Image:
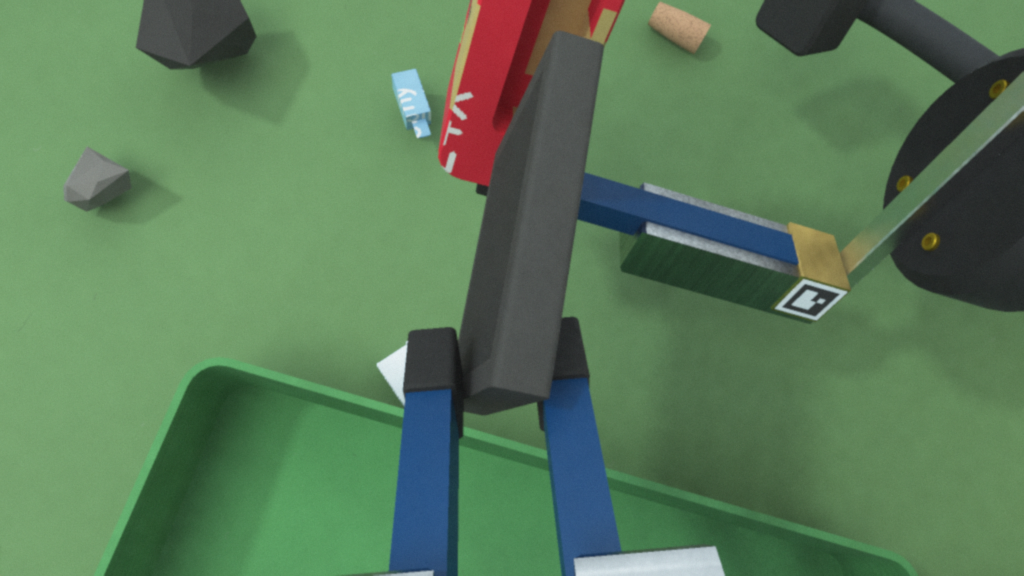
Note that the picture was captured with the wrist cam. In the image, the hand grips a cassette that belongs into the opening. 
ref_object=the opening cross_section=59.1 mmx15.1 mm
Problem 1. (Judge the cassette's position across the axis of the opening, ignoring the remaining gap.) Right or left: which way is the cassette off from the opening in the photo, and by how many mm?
Left, 4 mm

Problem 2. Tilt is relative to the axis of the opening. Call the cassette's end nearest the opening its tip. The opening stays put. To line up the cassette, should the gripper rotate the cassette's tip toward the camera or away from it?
Rotate the tip 22.8° away from the camera.

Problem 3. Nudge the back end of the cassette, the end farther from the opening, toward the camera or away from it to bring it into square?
Toward the camera

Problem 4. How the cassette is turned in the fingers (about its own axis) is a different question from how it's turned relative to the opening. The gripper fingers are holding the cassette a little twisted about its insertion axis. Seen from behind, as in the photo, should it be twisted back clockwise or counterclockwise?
Counterclockwise

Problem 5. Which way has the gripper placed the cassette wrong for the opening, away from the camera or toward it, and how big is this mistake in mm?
Away from the camera, 10 mm.

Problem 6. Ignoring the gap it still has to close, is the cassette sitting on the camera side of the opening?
No

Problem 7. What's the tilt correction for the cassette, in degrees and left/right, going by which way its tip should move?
9.9° left

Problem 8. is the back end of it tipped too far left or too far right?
left

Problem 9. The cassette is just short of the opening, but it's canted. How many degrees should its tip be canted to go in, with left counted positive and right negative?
+9.9°
